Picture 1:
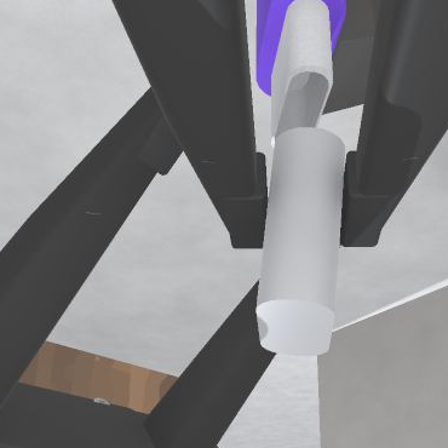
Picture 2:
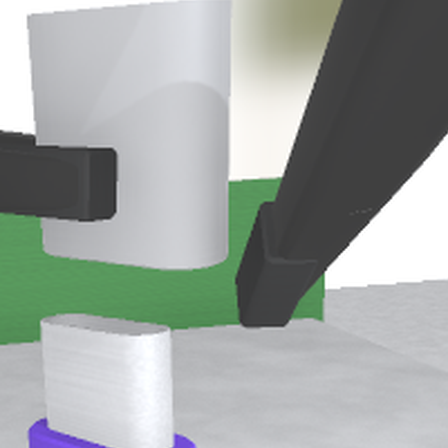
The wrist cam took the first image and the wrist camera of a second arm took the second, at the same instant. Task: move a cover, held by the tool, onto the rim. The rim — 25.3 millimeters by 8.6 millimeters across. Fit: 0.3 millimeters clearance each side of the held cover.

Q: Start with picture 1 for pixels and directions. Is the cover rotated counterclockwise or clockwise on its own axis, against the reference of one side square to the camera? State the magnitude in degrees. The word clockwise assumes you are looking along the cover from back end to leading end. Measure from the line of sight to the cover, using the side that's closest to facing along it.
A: Counterclockwise, 1 degree
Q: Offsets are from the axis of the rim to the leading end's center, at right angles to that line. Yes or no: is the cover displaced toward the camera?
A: No
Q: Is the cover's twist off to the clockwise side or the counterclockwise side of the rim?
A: counterclockwise
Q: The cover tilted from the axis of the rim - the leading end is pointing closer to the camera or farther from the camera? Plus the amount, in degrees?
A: Closer, 4 degrees
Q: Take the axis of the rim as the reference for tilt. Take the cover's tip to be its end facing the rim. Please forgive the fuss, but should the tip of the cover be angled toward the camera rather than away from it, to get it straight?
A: No
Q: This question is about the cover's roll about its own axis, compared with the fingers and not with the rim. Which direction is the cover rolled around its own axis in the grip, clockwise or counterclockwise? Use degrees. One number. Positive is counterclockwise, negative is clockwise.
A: 0
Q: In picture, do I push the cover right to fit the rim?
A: No
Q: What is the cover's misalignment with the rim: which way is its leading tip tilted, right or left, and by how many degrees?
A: Right, 6 degrees
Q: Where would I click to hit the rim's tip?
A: (300, 113)
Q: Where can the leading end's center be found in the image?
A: (308, 173)
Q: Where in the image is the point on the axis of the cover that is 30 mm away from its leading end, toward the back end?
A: (296, 313)
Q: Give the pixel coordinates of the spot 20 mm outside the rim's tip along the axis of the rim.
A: (302, 196)
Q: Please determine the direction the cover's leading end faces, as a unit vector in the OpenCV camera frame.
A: [0.09, -0.93, 0.37]
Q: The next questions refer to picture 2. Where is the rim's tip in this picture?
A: (102, 323)
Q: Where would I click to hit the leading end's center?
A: (132, 253)
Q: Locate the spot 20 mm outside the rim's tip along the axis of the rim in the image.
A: (95, 191)
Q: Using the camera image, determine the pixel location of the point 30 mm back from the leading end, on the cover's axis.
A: (125, 35)
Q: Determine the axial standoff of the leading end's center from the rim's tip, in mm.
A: 10.8 mm
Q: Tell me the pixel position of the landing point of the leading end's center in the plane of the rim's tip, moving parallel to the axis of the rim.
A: (134, 324)
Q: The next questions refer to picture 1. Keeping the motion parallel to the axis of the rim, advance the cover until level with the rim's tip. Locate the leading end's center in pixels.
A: (307, 131)
